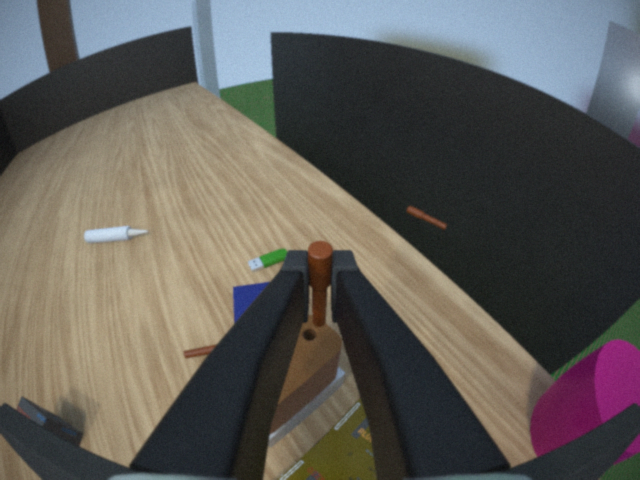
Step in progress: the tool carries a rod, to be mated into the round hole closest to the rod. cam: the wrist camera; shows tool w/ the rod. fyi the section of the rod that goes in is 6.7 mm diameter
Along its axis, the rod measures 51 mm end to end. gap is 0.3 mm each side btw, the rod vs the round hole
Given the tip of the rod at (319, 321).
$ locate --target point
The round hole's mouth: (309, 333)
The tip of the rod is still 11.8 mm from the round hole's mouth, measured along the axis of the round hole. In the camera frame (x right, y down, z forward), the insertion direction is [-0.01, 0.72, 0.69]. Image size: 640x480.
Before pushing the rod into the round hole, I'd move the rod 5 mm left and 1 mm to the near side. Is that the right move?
Yes. It's already straight, so go ahead.
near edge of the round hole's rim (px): (309, 340)
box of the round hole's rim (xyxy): [302, 328, 316, 340]
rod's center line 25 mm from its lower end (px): (319, 291)
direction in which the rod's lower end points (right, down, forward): [-0.01, 0.72, 0.69]
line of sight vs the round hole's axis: 27.8°
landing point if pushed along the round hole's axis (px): (319, 332)
